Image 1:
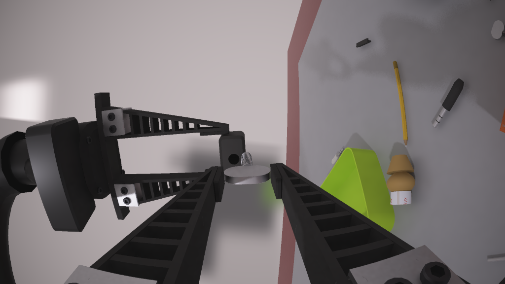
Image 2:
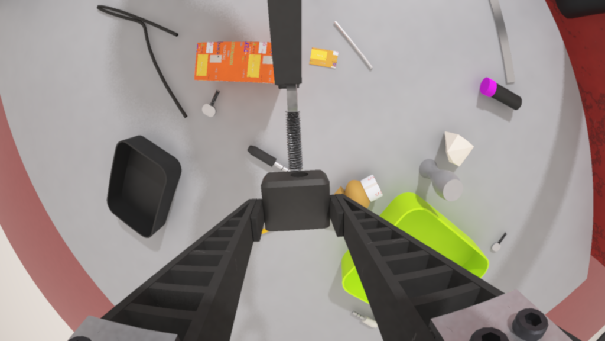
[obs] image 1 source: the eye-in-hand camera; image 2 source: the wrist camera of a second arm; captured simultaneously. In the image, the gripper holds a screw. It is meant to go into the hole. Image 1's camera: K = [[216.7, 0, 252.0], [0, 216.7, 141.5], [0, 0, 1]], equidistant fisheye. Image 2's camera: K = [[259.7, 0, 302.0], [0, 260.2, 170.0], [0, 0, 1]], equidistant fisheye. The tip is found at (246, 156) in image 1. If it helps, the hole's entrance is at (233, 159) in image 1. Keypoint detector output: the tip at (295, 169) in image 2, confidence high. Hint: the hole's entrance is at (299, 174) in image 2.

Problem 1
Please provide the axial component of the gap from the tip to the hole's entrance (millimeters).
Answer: 0 mm
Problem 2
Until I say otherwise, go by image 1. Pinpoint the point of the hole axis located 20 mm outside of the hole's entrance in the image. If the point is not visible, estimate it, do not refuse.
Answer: (232, 170)
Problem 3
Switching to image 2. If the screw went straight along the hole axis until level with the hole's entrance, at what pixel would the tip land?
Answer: (295, 169)
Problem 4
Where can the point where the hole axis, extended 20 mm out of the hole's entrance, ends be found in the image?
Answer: (296, 119)
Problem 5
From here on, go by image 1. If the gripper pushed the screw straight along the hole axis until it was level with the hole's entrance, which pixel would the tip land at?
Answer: (246, 156)
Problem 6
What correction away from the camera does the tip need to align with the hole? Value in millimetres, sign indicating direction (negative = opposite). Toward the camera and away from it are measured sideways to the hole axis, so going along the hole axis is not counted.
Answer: 2
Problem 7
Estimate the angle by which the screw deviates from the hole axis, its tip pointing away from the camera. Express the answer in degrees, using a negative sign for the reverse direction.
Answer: 0
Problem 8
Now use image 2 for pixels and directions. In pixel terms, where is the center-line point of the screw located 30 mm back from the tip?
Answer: (291, 91)
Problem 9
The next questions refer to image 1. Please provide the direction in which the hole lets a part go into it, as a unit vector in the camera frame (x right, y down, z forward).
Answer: [-0.04, -0.21, 0.98]
